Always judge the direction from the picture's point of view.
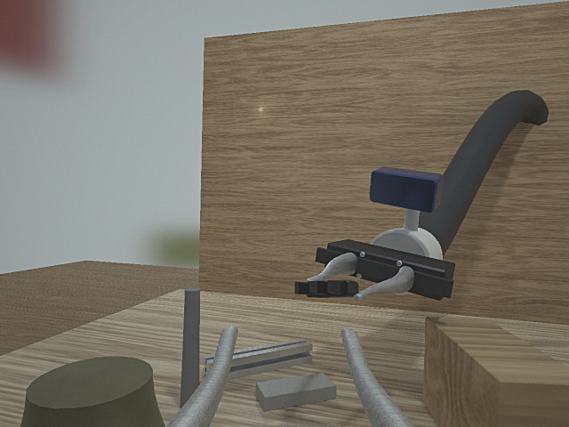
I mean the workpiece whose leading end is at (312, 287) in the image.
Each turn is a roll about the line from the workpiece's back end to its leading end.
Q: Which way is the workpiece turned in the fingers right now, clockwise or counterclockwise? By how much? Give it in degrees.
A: Counterclockwise, 17 degrees
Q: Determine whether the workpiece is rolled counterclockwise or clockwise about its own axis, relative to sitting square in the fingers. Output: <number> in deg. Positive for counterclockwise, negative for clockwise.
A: 17
